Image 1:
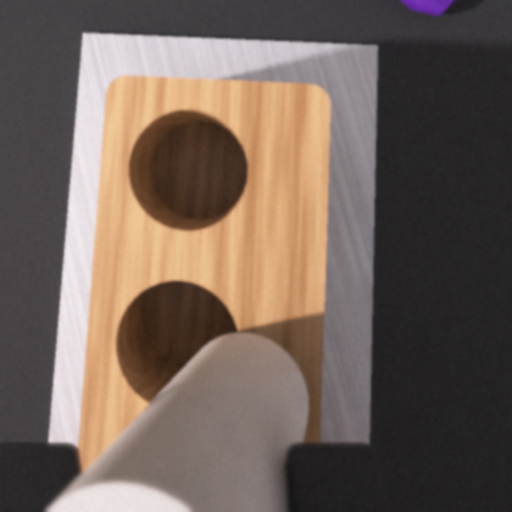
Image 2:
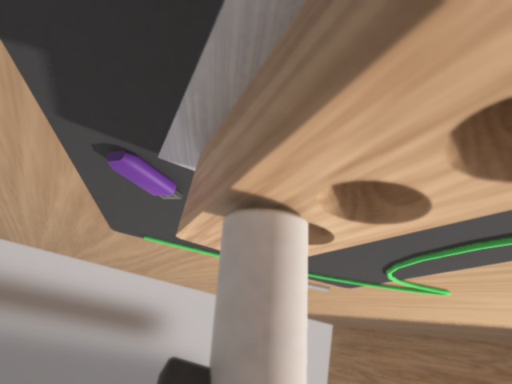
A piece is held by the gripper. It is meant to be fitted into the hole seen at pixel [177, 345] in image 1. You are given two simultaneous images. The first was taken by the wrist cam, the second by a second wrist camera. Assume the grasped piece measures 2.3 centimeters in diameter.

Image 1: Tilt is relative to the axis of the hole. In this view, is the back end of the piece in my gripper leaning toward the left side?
Yes
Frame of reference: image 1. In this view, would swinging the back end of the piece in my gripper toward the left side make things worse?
Yes
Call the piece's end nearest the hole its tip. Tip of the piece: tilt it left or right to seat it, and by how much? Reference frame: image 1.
Left by 9°
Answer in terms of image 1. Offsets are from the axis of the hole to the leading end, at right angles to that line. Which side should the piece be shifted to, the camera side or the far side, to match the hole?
The camera side, 6 mm.
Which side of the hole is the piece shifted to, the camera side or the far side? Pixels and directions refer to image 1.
The far side, 6 mm.
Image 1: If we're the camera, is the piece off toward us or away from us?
away from us
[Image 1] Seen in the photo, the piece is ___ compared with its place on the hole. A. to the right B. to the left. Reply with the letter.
A
